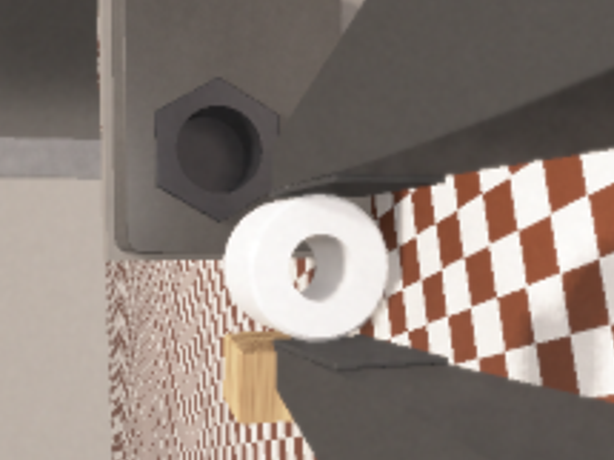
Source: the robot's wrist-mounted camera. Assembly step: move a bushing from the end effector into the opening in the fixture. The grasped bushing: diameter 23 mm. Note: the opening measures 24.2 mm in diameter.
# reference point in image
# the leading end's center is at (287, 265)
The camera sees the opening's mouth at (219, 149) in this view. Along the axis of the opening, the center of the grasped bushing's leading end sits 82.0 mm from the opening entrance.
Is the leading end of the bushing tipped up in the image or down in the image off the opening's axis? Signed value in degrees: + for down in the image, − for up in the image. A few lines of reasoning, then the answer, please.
Leading end at (287, 265)
10 mm back along its center line: (303, 266)
If it were straight, that would be at (304, 266)
The difference has a component of 0.2 px down in the image
At about 6.0 px/mm, that's 0.2 / 6.0 = 0.0 mm
Its back end leans asin(0.0 / 10) = 0° that way
=> 0
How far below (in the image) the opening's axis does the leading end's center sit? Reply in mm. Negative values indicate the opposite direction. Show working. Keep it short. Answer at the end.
Leading end at (287, 265), opening at (219, 149)
Gap along the axis ≈ 82.0 mm
Pushed straight in, it lands at (201, 260)
Its miss has a component of 110.8 px down in the image
Scale that way ≈ 3.65 px/mm
Offset = 110.8 / 3.65 = 30.4 mm
=> 30.4
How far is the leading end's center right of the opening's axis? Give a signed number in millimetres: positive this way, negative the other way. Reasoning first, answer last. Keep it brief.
Leading end at (287, 265), opening at (219, 149)
Gap along the axis ≈ 82.0 mm
Pushed straight in, it lands at (201, 260)
Its miss has a component of 18.1 px left
Scale that way ≈ 3.59 px/mm
Offset = 18.1 / 3.59 = 5.0 mm
=> -5.0
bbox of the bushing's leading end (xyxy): [224, 201, 347, 329]
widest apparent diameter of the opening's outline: 89 px
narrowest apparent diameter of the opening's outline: 85 px
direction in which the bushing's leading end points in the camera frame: [-0.27, -0.01, 0.96]
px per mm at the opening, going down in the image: 3.6
